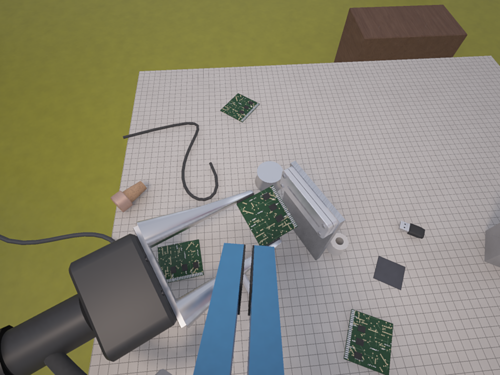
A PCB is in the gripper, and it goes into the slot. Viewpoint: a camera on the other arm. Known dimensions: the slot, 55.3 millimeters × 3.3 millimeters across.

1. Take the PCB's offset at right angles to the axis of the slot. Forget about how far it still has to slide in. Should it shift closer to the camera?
Yes
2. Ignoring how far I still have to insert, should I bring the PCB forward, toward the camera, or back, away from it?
I should bring it forward.
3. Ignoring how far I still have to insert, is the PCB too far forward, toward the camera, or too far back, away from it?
It's too far back.
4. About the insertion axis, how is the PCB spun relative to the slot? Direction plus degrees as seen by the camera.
CW 16°
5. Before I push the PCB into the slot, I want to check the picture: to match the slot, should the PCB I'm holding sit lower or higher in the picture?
lower
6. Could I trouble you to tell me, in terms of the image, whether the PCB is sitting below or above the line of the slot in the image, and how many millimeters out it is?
Above, 9.5 mm
